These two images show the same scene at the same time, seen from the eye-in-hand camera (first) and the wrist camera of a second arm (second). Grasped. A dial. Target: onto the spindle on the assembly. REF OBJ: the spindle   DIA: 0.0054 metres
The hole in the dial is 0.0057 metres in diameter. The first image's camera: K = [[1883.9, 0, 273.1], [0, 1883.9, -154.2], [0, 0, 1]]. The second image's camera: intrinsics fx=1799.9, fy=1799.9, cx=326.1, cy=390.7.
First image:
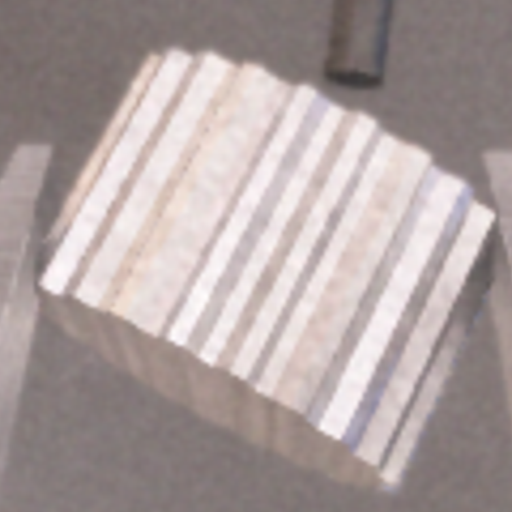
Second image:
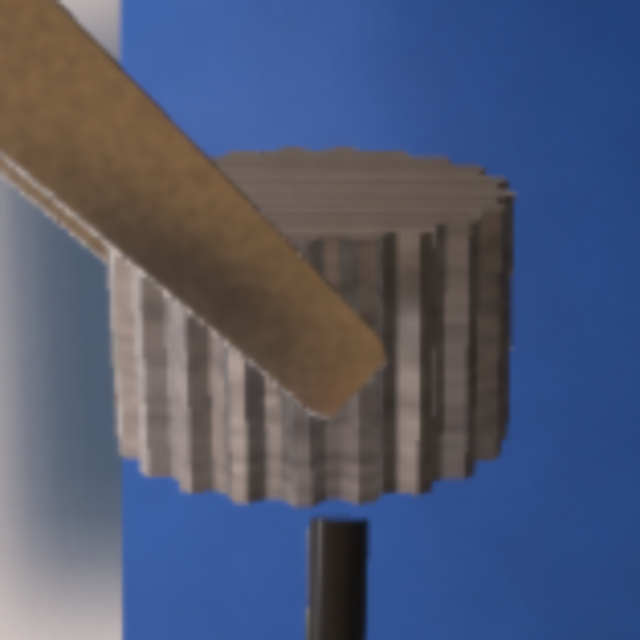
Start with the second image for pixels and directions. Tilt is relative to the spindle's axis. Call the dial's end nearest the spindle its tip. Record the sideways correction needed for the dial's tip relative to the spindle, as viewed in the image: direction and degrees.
Left, 2°
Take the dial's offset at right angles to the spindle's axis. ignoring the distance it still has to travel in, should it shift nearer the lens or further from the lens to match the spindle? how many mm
further from the lens, 1.5 mm
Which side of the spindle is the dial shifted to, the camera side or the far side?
The camera side, 1.5 mm.
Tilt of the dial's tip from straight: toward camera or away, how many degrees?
Away, 19°
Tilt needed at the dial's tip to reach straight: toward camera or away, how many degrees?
Toward, 19°
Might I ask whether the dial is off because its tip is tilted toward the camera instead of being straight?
No
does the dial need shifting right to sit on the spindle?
yes
